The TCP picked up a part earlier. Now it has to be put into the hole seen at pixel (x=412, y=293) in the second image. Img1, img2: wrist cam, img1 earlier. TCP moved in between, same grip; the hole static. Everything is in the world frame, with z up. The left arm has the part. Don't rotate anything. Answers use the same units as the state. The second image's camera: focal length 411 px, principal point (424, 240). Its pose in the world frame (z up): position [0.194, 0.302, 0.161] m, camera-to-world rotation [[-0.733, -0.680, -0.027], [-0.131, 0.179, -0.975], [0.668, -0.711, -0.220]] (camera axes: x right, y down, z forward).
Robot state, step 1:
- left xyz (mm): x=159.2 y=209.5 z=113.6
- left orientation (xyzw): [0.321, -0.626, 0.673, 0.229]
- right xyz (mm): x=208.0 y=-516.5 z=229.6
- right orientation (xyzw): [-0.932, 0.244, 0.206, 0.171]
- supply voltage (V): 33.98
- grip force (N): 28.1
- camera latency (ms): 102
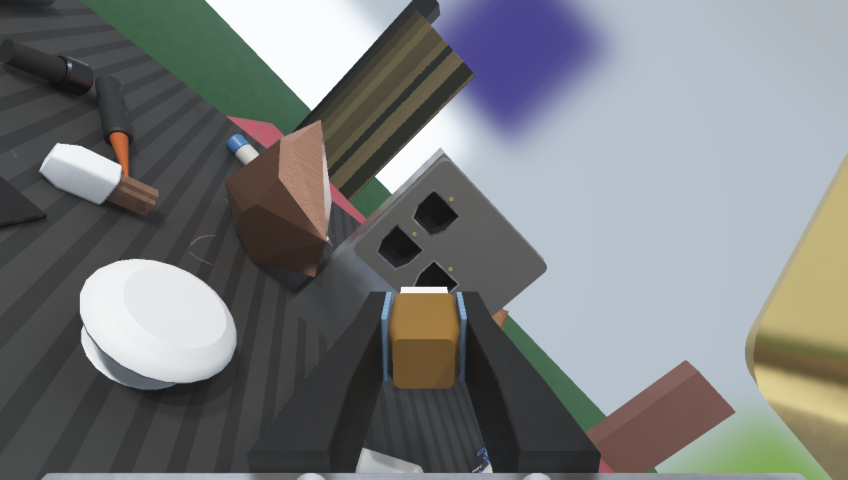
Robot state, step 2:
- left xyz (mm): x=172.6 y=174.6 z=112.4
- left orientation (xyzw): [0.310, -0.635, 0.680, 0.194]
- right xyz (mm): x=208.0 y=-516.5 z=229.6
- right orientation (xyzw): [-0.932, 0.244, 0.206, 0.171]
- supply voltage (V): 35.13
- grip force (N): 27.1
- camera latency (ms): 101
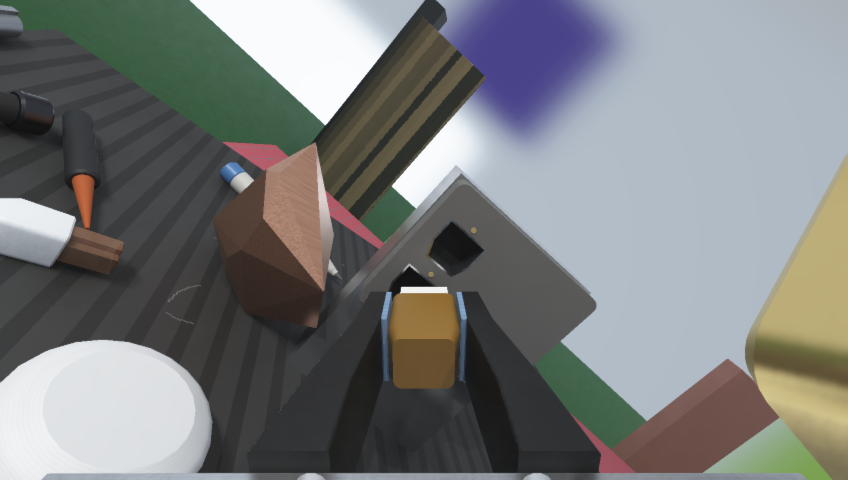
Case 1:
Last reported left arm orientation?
[0.310, -0.635, 0.680, 0.194]

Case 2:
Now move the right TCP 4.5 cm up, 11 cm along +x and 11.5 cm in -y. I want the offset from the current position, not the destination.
x=110.0 y=-115.0 z=45.0

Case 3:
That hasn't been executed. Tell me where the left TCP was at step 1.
x=159.2 y=209.5 z=113.6
